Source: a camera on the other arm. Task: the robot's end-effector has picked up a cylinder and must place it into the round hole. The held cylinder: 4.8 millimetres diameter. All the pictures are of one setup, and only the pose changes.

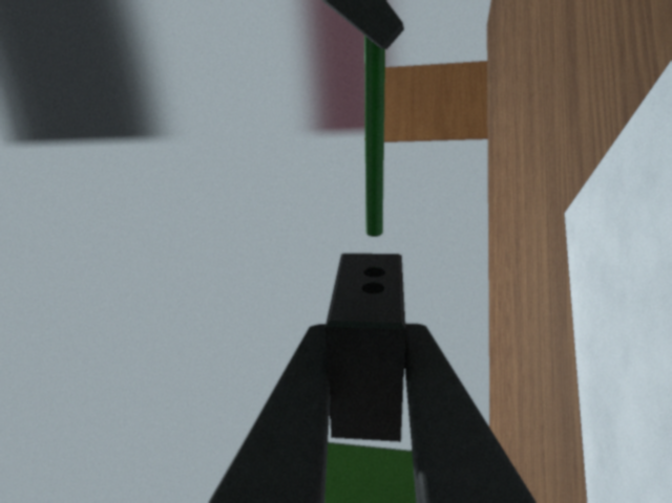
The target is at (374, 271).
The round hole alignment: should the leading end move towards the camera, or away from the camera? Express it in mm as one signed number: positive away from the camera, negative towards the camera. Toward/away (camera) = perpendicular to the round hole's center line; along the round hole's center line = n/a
0.0

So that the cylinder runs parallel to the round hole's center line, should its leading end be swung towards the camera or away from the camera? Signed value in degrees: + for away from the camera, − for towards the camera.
0.0
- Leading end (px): (374, 233)

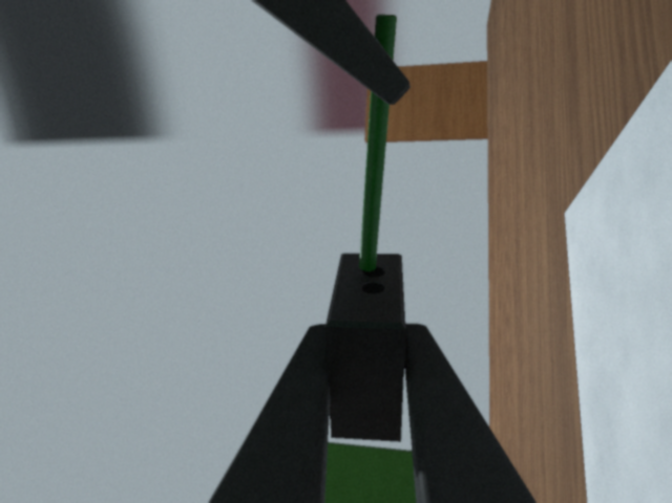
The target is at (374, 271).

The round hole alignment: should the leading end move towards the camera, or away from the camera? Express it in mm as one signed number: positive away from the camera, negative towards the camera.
-1.0

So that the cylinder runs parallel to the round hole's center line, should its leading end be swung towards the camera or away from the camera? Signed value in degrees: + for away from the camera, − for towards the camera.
-0.2
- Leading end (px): (367, 268)

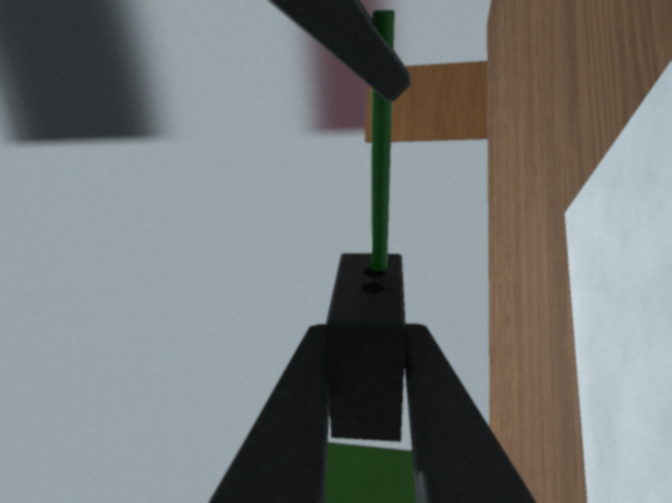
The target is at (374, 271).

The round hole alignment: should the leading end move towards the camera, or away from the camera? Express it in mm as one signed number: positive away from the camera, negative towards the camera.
0.1

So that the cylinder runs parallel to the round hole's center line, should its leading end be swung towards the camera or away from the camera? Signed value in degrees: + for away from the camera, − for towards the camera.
-2.6
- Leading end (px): (378, 267)

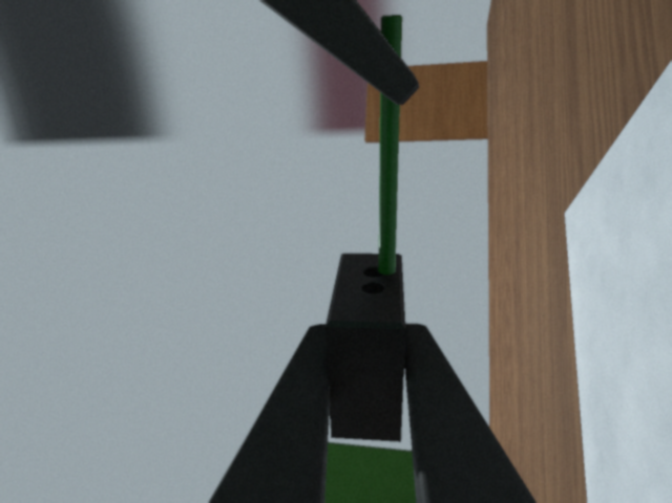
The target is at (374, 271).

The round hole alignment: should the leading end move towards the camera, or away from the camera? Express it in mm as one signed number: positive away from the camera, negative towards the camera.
0.5

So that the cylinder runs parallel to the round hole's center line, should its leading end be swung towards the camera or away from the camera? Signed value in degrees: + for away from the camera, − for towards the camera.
0.0
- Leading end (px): (386, 271)

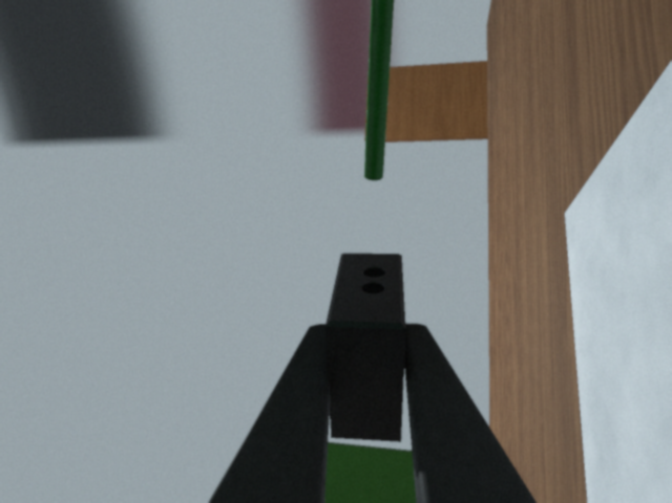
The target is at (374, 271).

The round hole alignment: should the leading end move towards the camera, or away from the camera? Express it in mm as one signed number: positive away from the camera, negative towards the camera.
3.9

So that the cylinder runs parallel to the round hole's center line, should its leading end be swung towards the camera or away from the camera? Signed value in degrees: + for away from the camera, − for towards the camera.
-1.6
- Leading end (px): (373, 178)

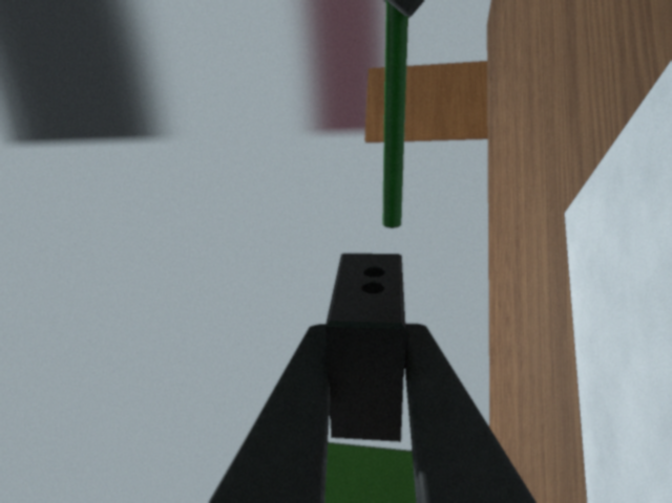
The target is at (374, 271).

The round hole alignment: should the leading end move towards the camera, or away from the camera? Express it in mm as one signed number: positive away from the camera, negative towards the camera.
9.0

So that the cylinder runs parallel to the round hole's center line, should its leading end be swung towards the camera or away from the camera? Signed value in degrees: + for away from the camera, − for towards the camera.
4.1
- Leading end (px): (391, 225)
